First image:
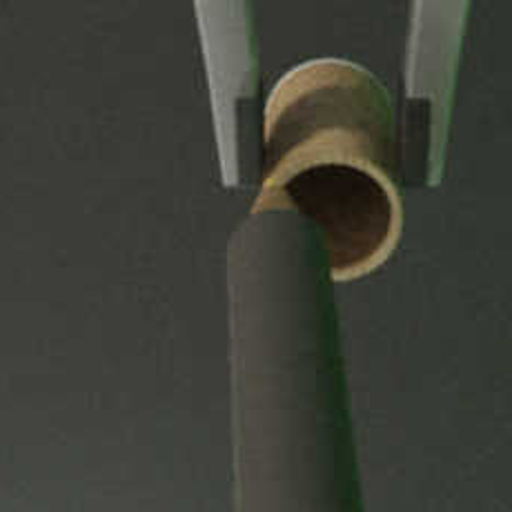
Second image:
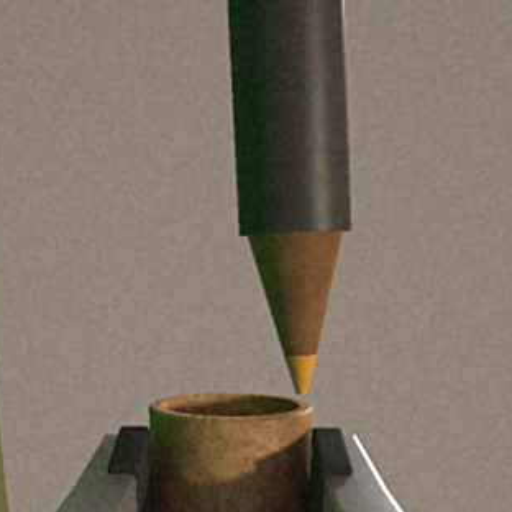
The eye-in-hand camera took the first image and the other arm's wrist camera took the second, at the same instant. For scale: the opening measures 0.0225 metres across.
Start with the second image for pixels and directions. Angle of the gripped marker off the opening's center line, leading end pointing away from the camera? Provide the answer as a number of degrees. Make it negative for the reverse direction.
-1
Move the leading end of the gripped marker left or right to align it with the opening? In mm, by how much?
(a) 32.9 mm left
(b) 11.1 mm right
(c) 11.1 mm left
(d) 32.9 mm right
c
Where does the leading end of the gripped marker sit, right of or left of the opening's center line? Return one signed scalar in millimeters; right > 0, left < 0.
11.1
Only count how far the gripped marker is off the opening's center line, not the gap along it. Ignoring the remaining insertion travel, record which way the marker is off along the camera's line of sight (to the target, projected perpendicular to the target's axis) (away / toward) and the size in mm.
Toward, 9.1 mm
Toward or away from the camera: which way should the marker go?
Away from the camera
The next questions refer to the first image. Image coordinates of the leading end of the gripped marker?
[272, 180]
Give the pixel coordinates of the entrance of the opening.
[332, 219]
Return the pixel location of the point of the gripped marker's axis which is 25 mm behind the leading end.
[278, 256]
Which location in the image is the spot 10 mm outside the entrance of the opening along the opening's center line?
[333, 248]
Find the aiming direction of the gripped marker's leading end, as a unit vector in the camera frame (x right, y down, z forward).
[-0.09, -0.71, 0.70]
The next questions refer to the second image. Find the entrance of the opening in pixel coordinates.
[230, 404]
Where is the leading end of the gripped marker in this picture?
[301, 394]
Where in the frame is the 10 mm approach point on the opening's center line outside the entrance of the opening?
[231, 343]
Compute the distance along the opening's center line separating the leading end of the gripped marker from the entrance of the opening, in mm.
3.2
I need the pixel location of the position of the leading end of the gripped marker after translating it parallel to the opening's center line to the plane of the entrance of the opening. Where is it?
[301, 415]
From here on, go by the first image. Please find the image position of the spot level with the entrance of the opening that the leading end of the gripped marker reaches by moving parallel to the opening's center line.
[272, 172]
